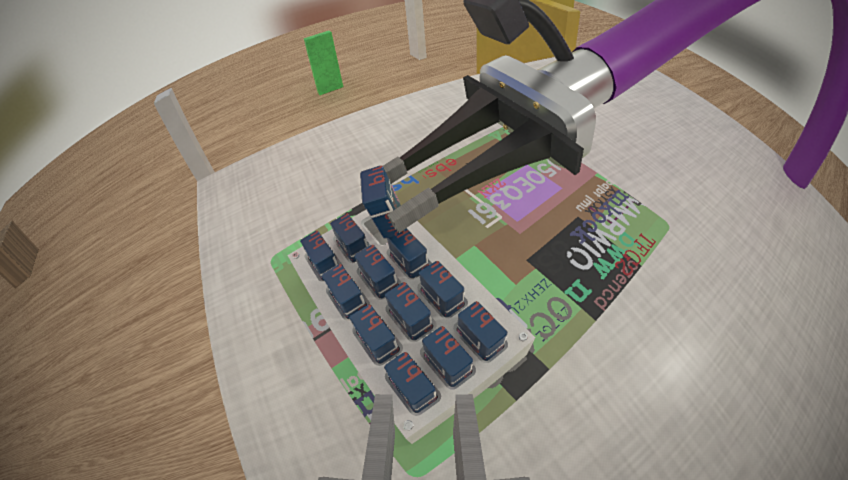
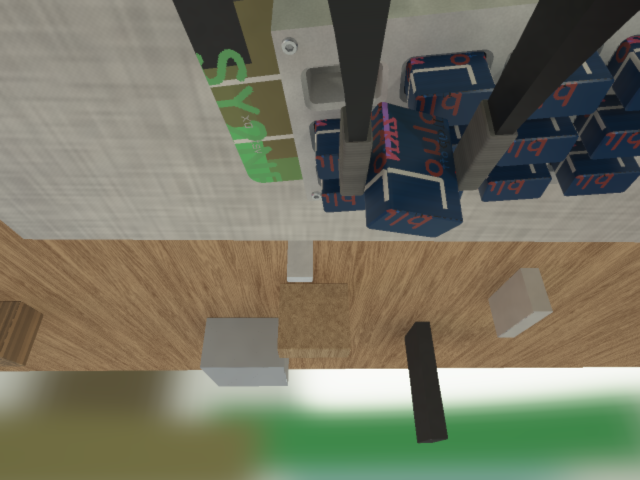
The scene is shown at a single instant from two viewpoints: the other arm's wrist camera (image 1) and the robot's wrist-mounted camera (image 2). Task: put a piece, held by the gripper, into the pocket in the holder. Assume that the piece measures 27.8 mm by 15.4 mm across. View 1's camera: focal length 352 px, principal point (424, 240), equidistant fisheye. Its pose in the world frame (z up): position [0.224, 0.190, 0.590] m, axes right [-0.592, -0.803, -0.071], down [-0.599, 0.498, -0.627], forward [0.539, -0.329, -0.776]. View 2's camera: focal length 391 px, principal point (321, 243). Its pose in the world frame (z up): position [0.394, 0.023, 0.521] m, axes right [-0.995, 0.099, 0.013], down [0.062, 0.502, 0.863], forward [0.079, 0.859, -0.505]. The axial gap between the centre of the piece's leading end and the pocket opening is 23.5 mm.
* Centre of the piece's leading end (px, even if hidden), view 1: (391, 220)
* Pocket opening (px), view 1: (380, 227)
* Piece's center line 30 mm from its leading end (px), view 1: (377, 192)
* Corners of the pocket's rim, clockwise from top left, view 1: (362, 221), (380, 211), (400, 233), (381, 244)
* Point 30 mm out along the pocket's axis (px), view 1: (373, 199)
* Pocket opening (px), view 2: (345, 87)
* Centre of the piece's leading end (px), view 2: (403, 122)
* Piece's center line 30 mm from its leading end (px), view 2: (411, 200)
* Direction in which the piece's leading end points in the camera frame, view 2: [-0.02, -0.94, 0.33]
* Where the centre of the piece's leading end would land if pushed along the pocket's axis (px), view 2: (396, 79)
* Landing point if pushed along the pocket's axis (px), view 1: (396, 241)
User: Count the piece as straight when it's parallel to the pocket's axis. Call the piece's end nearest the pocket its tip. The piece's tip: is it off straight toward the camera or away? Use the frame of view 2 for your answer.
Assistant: Toward, by 11°.
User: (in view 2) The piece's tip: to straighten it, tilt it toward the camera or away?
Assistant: Away, by 11°.
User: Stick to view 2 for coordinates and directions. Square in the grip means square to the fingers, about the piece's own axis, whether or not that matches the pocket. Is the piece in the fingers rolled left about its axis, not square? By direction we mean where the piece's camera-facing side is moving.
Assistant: No
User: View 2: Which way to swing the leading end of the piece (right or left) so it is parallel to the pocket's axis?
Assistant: Left
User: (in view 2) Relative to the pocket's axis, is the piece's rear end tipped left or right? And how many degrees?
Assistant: Left, 2°
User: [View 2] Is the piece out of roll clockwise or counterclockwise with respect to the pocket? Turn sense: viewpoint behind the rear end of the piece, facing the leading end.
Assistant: Clockwise
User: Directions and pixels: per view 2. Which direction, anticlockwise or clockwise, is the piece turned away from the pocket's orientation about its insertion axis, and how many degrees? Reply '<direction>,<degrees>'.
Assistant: clockwise,27
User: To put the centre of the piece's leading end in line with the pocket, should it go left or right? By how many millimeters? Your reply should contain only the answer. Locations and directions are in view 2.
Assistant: Left, 20 mm
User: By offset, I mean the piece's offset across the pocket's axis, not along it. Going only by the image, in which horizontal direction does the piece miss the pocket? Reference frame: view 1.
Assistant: Rightward
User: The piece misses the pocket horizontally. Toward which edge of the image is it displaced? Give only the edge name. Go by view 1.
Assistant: right
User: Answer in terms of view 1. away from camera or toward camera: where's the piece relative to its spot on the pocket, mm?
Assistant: toward camera, 18 mm
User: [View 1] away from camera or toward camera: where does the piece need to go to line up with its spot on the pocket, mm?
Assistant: away from camera, 18 mm
